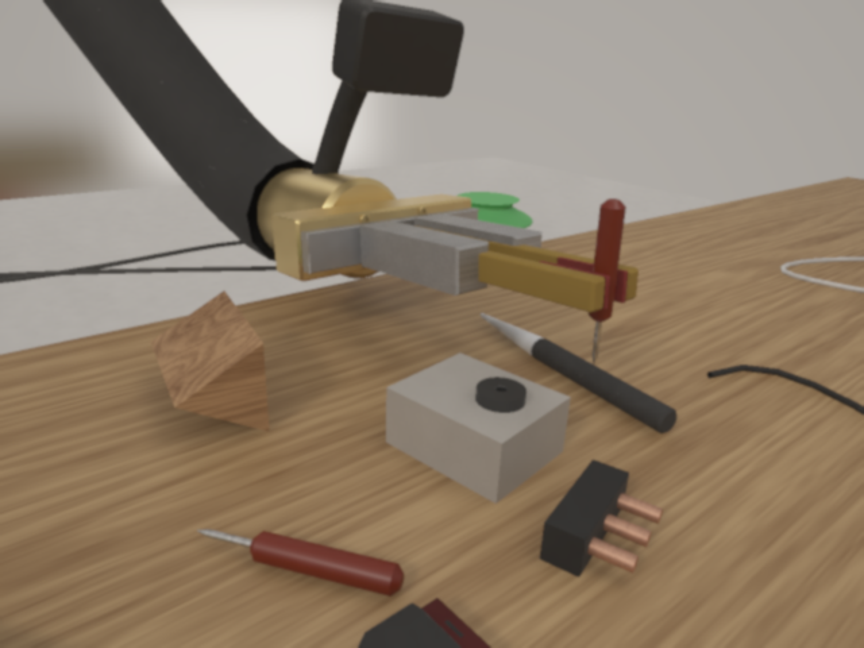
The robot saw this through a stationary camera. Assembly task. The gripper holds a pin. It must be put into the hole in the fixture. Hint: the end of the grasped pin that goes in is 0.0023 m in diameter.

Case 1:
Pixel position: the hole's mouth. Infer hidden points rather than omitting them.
(501, 388)
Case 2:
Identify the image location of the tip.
(593, 364)
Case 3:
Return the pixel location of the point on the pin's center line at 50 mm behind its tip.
(610, 230)
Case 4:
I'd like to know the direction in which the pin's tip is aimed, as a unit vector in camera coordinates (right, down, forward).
[0.00, 0.91, 0.42]
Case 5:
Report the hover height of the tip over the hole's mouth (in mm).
1.3 mm
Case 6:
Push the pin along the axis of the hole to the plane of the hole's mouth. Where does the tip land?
(593, 367)
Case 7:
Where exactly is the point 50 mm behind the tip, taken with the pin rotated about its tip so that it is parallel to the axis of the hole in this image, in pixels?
(614, 229)
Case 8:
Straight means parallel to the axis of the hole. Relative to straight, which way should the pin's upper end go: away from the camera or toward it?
Its upper end should go away from the camera.
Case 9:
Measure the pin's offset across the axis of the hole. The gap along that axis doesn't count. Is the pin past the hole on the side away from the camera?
Yes
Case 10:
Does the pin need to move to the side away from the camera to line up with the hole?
No
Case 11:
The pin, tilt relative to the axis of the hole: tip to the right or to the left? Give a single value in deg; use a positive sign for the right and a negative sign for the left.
2
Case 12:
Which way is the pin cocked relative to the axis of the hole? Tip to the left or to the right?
Right
